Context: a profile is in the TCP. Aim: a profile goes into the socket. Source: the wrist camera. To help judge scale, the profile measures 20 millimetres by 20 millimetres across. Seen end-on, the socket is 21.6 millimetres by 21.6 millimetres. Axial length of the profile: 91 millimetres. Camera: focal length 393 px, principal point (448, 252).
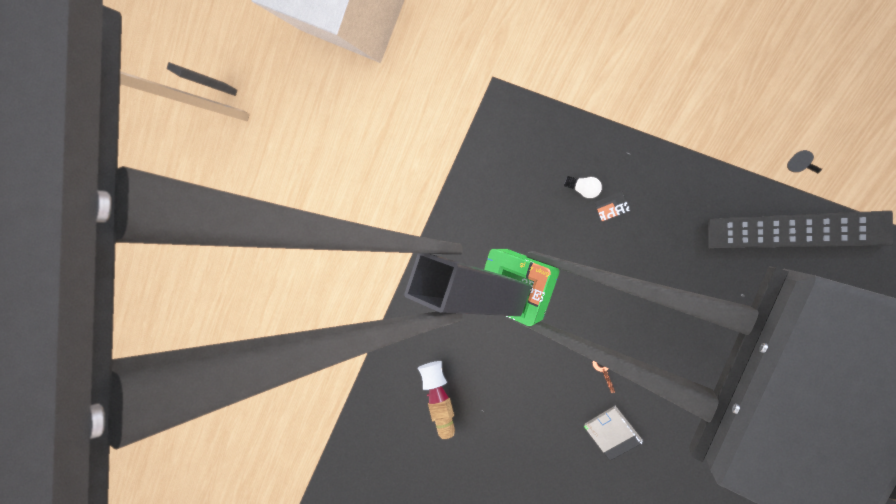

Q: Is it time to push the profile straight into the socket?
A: No. Swing the profile's tail end 9 deg toward the bottom of the picture and 3 deg away from the viewer, pivoting on its tip. Roll it 3 deg clockwise, as seen from its tail end. Move the profile 2.1 mm toward the top of the picture and 2.8 mm away from the viewer. Then guide it straight in.
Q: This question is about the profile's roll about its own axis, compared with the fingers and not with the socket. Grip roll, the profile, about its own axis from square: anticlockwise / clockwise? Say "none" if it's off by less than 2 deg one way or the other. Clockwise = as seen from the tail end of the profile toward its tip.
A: Clockwise
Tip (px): (510, 295)
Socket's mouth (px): (512, 291)
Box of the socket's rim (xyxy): [491, 269, 533, 314]
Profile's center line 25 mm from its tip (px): (494, 292)
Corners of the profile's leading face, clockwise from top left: (501, 274), (531, 284), (520, 317), (491, 305)
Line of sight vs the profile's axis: 21 deg
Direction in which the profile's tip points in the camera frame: [0.49, 0.16, 0.86]
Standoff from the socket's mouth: 10.7 mm
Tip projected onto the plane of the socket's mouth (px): (517, 293)
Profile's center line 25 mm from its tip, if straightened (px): (494, 300)
